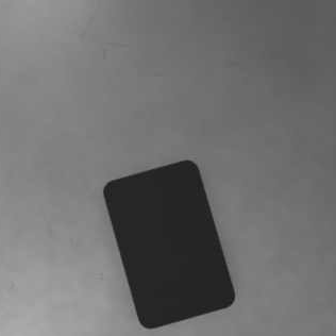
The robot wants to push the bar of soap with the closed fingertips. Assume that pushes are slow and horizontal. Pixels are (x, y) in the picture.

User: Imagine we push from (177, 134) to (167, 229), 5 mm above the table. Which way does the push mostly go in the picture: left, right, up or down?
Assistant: down

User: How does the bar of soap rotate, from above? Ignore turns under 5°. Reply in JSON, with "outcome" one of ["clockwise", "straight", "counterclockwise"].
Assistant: {"outcome": "straight"}
